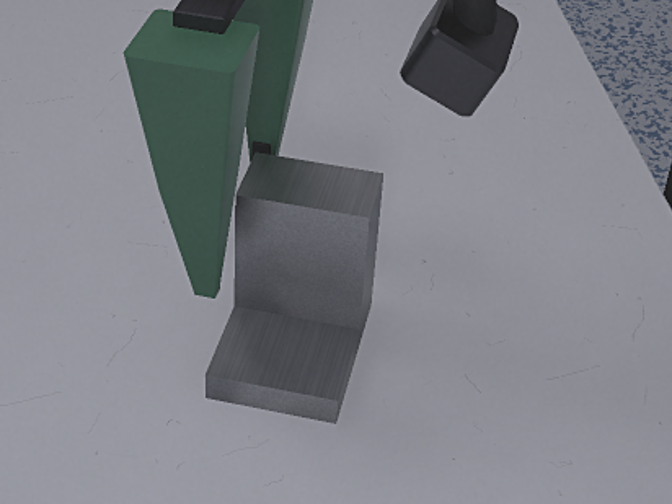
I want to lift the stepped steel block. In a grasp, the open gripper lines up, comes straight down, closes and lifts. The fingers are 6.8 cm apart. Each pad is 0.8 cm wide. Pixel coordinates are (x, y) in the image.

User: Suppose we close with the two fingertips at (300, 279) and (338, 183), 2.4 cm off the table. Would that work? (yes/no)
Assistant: no
